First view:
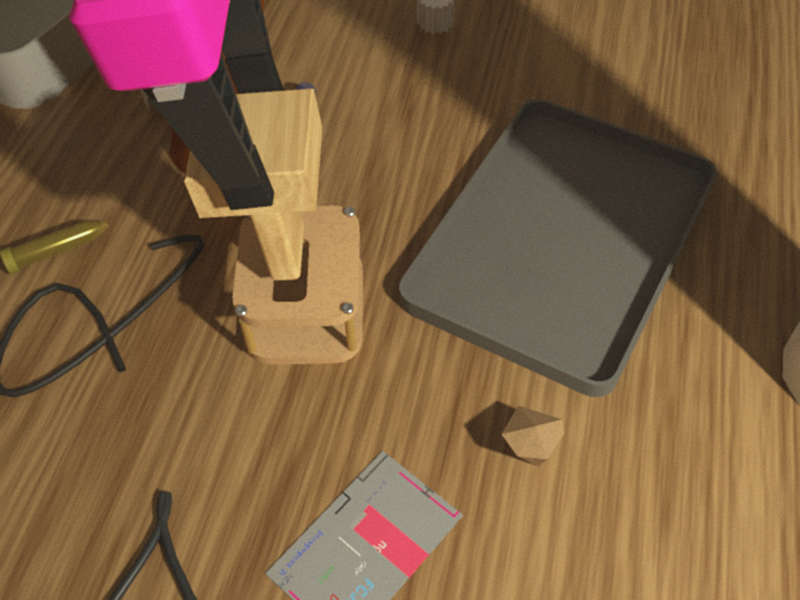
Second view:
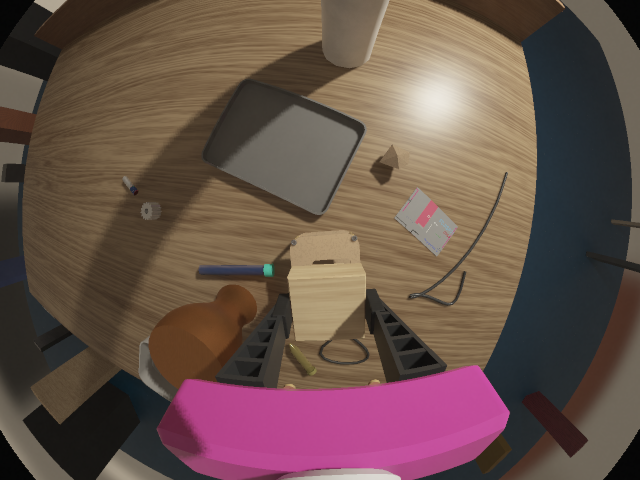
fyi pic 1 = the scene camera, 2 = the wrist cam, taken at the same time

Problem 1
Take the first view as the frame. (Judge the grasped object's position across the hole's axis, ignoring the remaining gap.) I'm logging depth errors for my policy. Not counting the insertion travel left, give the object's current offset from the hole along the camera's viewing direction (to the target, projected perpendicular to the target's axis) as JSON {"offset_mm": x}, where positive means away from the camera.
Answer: {"offset_mm": 5}
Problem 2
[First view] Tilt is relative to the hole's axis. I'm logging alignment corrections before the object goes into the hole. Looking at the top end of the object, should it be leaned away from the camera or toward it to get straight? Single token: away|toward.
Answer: toward
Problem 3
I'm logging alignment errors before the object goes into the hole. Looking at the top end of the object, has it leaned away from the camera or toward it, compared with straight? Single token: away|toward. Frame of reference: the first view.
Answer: away
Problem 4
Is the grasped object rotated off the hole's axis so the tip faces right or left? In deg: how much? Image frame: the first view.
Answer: Right, 4 degrees
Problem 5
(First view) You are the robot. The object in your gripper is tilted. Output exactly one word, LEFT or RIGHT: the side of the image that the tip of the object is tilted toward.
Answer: RIGHT
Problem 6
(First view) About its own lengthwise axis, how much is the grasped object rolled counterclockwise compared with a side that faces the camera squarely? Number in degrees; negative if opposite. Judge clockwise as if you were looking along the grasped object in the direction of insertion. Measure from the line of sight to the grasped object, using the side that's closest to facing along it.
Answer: -18
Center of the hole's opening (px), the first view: (290, 269)
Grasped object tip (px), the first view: (287, 250)
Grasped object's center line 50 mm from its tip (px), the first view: (267, 186)
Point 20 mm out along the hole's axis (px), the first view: (285, 246)
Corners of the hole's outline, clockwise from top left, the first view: (274, 238), (309, 238), (306, 301), (269, 302)
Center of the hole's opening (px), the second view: (331, 267)
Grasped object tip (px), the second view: (327, 270)
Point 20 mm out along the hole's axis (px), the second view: (332, 272)
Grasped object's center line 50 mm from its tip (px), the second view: (327, 290)
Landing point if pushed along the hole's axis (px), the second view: (327, 268)
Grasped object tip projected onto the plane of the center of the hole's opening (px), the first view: (290, 262)
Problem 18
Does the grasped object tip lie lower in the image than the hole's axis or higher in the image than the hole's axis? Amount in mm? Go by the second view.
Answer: Lower, 1 mm
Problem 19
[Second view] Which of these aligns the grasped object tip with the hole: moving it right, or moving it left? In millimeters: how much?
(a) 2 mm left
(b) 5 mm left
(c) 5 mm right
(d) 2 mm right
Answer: c
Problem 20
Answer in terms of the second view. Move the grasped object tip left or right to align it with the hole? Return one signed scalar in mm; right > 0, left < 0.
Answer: 5
